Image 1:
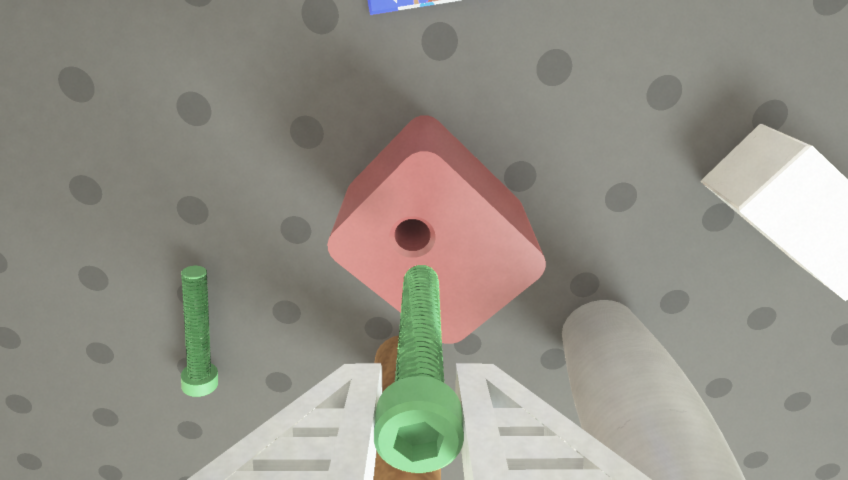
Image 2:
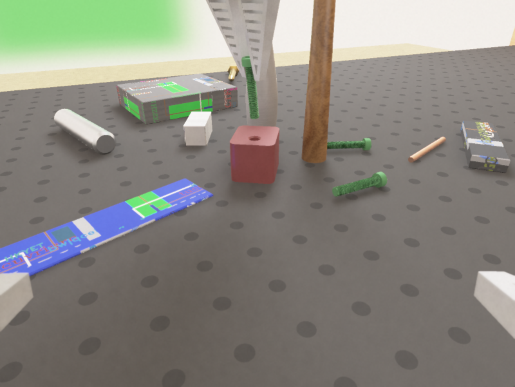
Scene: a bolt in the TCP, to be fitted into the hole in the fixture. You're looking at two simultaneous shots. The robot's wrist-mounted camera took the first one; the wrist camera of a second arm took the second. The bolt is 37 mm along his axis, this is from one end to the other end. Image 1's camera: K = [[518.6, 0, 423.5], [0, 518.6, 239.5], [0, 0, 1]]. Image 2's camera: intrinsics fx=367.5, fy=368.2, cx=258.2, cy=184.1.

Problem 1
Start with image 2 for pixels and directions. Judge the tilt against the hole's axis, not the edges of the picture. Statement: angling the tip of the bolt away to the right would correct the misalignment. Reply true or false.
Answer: false
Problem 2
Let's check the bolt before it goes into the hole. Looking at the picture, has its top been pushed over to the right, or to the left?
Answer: Left
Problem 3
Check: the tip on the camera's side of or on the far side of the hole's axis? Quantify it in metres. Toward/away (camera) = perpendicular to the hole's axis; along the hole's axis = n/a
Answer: Far side, 0.0023 m
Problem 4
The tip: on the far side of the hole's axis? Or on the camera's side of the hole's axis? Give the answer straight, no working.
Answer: Far side
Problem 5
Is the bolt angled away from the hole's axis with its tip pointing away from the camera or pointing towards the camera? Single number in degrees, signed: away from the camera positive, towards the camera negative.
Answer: 3
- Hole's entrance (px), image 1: (412, 237)
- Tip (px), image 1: (421, 280)
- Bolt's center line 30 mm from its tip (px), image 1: (419, 396)
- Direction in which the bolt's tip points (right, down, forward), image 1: [0.00, -0.37, 0.93]
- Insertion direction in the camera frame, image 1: [0.00, -0.45, 0.89]
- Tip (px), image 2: (254, 117)
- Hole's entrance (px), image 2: (254, 138)
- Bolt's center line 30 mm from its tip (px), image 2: (250, 69)
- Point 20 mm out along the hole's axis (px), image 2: (254, 107)
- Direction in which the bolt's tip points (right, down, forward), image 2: [0.08, 0.85, 0.51]
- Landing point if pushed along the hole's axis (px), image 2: (254, 137)
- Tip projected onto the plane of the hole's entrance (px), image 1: (421, 244)
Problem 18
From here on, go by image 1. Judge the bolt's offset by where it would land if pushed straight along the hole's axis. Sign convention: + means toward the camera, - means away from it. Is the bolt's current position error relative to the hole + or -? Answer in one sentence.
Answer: The error is -.
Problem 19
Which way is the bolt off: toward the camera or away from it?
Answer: Away from the camera, 1.4 mm.
